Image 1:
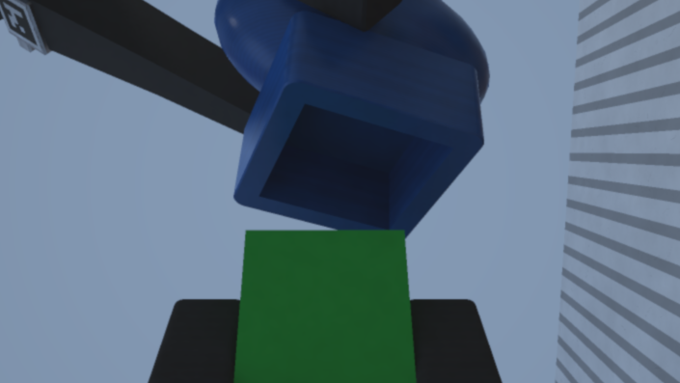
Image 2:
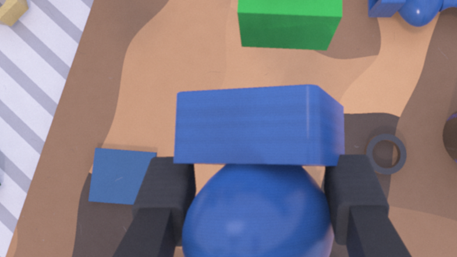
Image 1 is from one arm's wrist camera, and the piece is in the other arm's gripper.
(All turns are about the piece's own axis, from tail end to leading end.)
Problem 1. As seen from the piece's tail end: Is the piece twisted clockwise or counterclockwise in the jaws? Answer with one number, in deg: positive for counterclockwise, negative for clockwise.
+20
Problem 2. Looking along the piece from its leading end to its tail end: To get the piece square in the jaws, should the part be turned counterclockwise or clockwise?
Counterclockwise
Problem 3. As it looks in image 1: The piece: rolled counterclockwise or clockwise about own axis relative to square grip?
Clockwise
